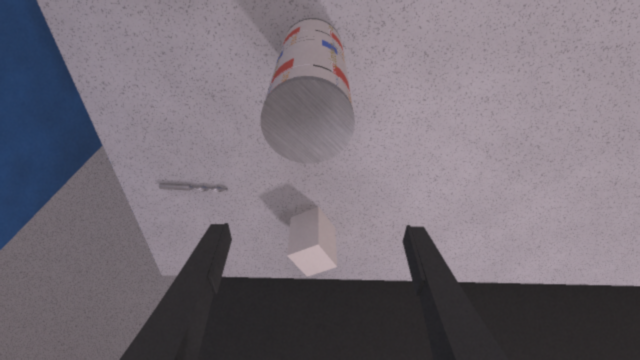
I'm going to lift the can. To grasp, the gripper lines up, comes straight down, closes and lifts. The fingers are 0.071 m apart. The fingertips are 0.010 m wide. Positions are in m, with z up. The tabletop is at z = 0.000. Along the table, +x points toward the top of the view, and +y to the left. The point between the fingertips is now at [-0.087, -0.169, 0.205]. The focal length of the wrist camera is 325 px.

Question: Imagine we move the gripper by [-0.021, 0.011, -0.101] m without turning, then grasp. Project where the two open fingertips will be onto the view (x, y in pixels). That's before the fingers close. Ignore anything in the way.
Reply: [252, 142] and [354, 143]

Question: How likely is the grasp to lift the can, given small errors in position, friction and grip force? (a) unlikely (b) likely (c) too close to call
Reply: a

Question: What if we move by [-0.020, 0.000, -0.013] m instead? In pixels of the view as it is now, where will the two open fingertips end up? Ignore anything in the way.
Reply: [243, 239] and [392, 241]

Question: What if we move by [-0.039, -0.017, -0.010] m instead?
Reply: [280, 268] and [420, 270]

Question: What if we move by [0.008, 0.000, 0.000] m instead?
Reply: [227, 216] and [408, 218]

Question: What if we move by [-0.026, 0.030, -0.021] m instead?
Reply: [188, 235] and [328, 237]

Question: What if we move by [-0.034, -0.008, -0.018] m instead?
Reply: [265, 249] and [402, 250]

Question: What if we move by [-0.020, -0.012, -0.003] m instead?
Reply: [264, 255] and [421, 257]
